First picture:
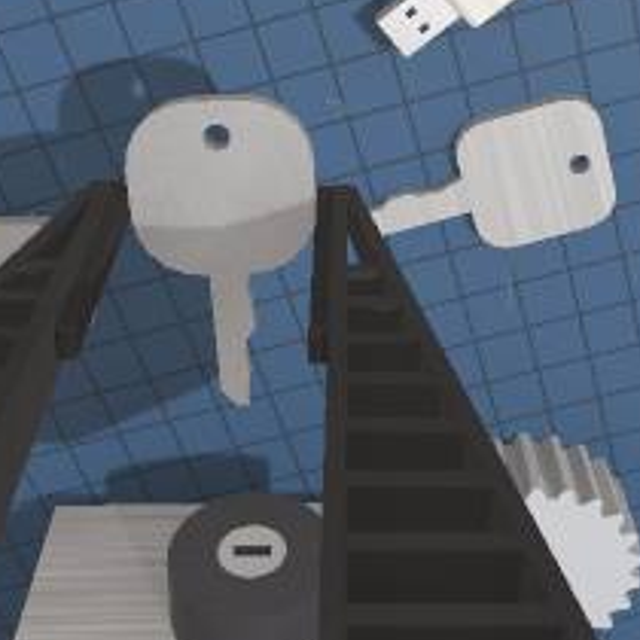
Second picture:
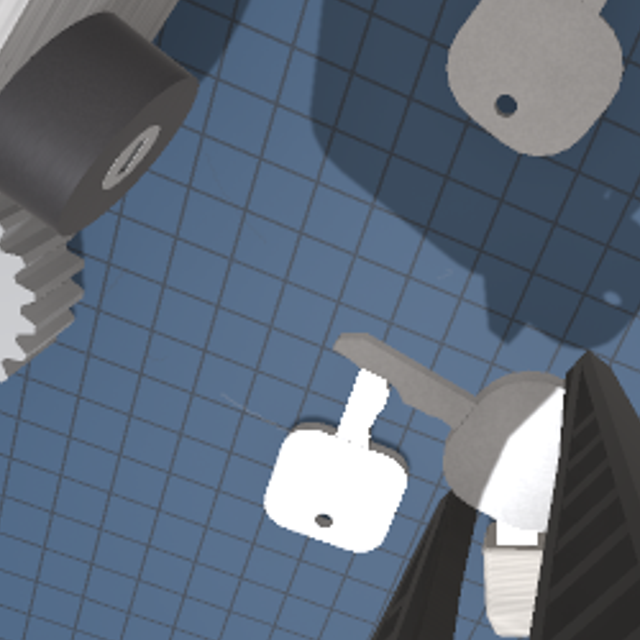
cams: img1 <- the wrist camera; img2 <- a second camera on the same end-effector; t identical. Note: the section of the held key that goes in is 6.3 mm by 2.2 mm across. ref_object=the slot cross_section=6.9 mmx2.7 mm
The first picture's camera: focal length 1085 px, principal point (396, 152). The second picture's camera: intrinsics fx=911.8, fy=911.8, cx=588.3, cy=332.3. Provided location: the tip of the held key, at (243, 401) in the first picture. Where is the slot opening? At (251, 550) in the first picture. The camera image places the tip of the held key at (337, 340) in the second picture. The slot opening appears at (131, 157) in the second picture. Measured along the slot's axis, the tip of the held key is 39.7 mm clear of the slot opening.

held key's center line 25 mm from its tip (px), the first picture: (230, 259)
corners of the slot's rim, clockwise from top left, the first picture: (233, 545), (271, 545), (270, 556), (232, 556)
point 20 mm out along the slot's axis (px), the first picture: (250, 464)
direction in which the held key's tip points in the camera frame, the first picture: [0.04, 0.94, 0.33]
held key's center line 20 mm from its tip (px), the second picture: (448, 404)
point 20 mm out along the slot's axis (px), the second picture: (245, 242)
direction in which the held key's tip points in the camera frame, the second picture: [-0.79, -0.51, -0.33]
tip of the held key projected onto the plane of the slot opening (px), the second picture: (105, 169)
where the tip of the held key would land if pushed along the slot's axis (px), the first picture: (247, 585)
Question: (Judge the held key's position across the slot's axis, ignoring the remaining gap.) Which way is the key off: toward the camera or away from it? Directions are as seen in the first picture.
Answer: Toward the camera, 8.0 mm.
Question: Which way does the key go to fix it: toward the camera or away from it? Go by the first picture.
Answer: Away from the camera, 8.0 mm.
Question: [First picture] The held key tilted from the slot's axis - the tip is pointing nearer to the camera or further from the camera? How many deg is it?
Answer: nearer, 6°
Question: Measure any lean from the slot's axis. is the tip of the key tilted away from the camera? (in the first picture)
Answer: no
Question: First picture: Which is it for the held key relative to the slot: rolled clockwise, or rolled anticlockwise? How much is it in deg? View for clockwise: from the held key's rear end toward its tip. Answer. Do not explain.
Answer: clockwise, 1°
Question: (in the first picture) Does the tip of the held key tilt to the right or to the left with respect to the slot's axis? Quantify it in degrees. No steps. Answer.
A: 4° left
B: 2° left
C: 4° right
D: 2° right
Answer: C
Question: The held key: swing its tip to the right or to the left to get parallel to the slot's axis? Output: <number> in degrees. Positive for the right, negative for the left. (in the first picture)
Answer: -4
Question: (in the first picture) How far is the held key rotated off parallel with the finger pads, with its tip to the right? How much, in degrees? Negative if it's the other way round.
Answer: 4
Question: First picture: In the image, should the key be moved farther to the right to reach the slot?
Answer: Yes
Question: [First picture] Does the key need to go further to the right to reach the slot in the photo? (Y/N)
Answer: Y
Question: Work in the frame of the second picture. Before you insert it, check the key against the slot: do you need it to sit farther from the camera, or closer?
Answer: Farther
